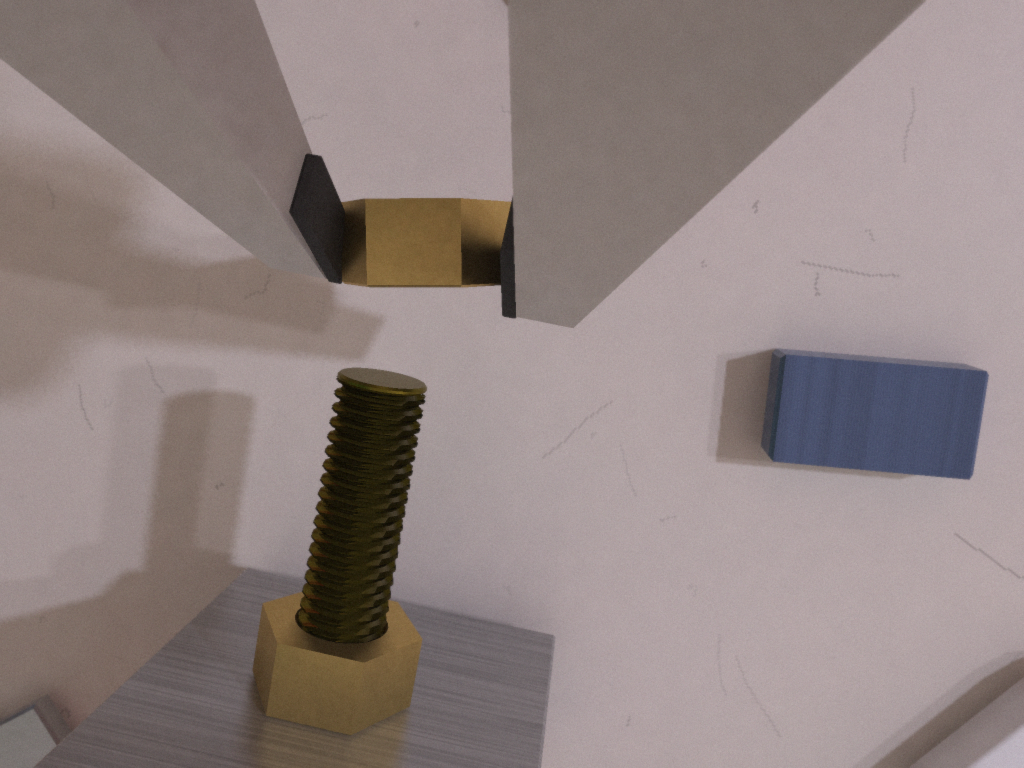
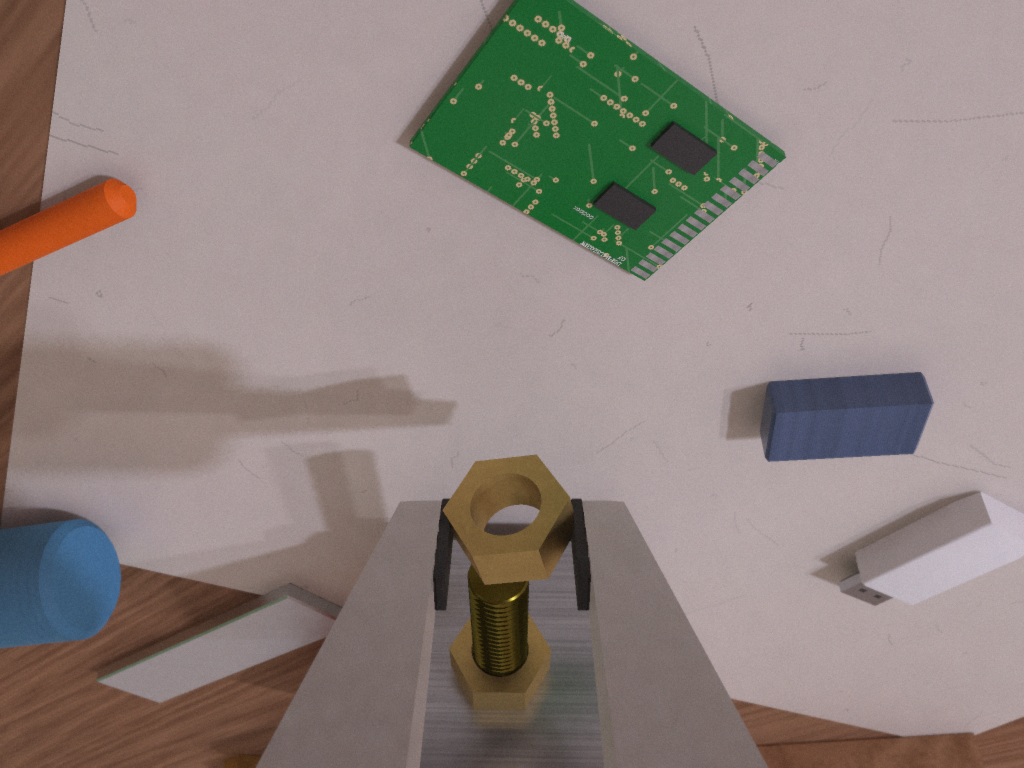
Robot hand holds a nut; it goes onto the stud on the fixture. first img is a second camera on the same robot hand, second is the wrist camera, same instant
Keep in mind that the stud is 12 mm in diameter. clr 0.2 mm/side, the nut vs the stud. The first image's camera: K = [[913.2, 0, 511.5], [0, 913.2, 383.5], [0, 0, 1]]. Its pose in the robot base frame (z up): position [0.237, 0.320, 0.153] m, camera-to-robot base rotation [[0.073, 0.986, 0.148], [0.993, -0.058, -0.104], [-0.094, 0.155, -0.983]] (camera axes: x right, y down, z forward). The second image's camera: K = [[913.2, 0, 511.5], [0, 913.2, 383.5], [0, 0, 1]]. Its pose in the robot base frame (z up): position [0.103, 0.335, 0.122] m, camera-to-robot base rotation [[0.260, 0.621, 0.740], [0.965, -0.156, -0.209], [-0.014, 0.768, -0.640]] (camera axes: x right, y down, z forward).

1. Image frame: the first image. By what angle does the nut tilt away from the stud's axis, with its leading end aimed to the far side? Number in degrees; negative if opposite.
-2
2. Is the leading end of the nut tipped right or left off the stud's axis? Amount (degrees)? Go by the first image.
right, 11°
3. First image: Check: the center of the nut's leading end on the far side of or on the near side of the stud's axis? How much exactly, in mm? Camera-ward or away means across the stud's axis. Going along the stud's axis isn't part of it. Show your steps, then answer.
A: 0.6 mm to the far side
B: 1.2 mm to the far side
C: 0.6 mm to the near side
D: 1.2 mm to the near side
The first image: leading end at (428, 284), stud at (383, 377)
The second image: leading end at (516, 534), stud at (498, 574)
Let g be the gap along the axis, d the offset away from the first image's camera, and s the offset to the right in the first image
s ≈ 3.6 mm
In the first image it looks 12.6 mm out along the axis: 0.98 g + 0.19 d = 12.6
In the second image it looks 7.0 mm out along the axis: 0.47 g + 0.87 d + 0.13 s = 7.0
Solving: g = 12.7 mm, d = 0.6 mm
So: A
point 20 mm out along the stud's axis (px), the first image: (409, 221)
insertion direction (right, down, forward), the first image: [-0.19, 0.97, 0.17]
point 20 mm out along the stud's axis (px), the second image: (496, 519)
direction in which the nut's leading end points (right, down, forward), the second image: [0.19, 0.64, 0.75]
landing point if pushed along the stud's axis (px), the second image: (516, 568)
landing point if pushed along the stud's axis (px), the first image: (411, 381)
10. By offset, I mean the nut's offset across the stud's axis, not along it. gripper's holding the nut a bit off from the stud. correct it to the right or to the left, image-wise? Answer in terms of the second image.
to the left
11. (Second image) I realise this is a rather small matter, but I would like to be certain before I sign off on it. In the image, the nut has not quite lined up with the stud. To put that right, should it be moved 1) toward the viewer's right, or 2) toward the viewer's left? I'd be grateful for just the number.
2
